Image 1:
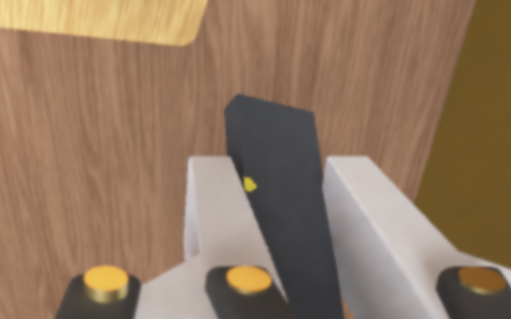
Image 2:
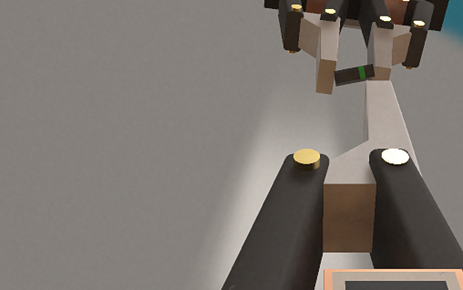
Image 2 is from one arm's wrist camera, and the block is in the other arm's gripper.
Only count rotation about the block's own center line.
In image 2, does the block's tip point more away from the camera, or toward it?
toward

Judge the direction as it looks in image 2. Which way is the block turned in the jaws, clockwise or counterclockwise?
counterclockwise
